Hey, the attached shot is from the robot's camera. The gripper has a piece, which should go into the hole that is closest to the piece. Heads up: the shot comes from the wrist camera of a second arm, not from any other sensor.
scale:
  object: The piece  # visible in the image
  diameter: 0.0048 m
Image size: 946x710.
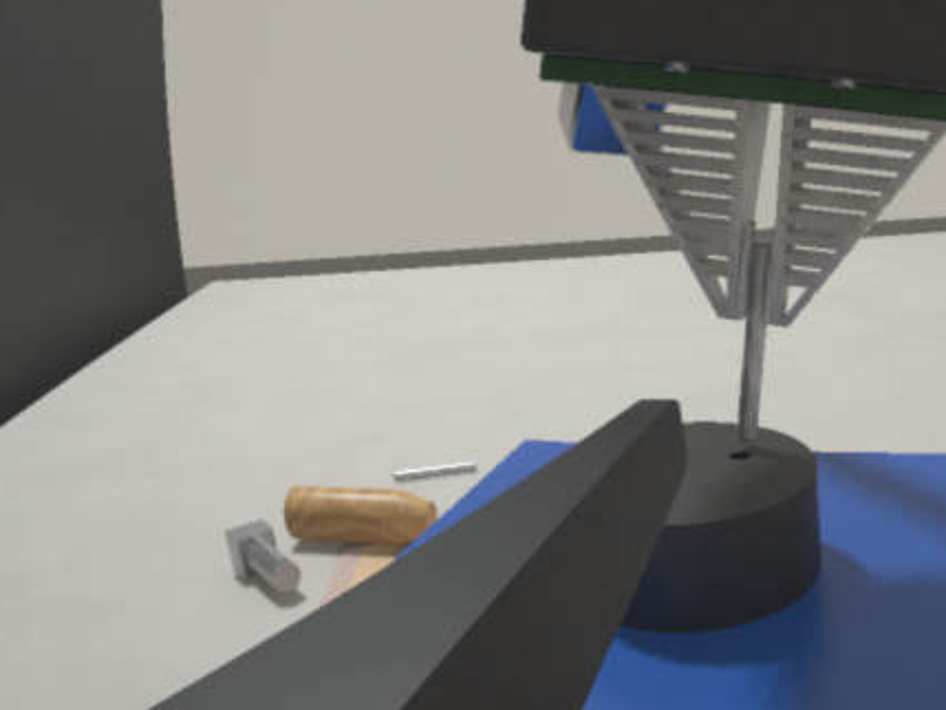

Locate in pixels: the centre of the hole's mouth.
(740, 455)
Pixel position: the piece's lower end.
(746, 439)
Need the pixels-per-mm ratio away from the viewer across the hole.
1.7
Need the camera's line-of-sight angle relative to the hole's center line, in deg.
68
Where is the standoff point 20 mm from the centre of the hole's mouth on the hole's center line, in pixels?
(734, 371)
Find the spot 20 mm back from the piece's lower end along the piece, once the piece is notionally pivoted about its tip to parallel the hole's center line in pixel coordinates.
(741, 355)
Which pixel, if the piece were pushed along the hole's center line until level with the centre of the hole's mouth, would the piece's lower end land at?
(746, 447)
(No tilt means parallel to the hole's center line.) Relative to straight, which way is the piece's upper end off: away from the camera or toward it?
Its upper end is off away from the camera.
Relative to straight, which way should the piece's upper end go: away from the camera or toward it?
Its upper end should go toward the camera.
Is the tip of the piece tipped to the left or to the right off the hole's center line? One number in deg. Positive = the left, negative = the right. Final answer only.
8
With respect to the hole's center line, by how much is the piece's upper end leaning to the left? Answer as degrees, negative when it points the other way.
-8
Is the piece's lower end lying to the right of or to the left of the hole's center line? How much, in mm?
1.6 mm right
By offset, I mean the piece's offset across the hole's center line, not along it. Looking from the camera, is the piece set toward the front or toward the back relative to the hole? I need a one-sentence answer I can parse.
It is set toward the back.
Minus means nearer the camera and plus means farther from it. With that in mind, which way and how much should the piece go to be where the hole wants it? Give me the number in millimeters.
-4.7 mm
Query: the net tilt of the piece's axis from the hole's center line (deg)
9
